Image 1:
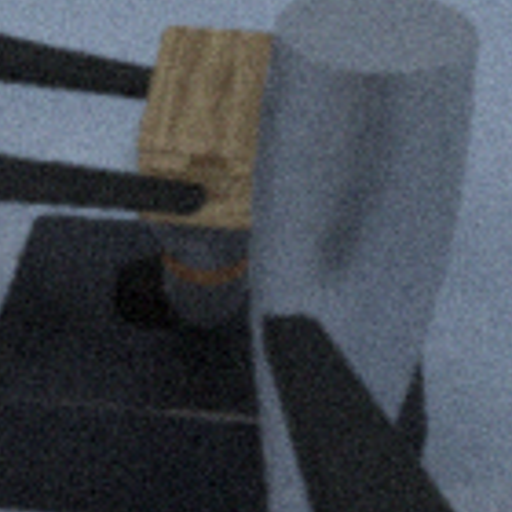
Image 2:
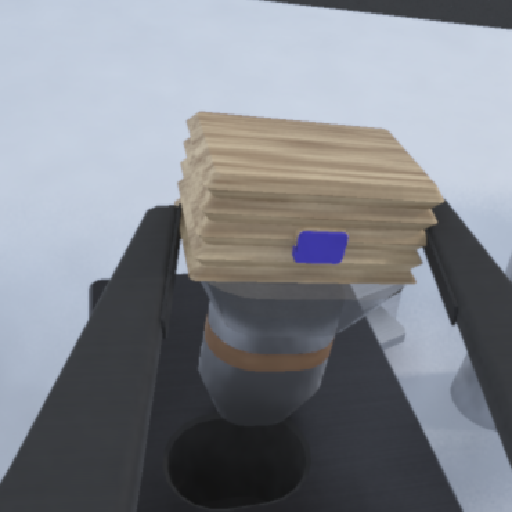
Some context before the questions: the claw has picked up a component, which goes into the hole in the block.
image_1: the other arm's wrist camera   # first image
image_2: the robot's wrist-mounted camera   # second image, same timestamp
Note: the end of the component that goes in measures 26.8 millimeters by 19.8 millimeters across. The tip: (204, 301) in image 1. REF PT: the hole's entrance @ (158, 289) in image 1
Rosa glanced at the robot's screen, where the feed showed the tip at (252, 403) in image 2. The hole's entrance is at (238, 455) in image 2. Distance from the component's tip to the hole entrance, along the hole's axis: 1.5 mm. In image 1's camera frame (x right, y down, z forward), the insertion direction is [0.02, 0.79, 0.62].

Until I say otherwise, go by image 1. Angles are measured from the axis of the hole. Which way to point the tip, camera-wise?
Toward the camera.

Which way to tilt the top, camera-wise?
Away from the camera.

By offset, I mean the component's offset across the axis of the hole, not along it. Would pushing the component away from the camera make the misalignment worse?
No

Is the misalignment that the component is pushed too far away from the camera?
No

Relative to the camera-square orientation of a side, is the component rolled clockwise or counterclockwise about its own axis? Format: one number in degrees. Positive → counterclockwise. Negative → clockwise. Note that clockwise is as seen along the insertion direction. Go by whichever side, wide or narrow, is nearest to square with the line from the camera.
-3.1

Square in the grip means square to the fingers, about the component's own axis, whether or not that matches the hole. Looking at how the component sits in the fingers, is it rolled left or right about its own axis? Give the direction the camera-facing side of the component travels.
Right

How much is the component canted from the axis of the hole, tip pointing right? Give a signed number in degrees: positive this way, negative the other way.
-1.0

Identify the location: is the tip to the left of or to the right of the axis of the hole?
Right

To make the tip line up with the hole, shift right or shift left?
Left
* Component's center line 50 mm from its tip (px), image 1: (214, 132)
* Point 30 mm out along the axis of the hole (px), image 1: (158, 186)
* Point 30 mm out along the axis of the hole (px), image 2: (248, 346)
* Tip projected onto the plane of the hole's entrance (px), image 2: (252, 408)
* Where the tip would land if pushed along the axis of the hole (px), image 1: (204, 306)

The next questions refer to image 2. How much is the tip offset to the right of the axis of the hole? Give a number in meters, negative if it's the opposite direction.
0.0020

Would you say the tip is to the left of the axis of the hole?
No
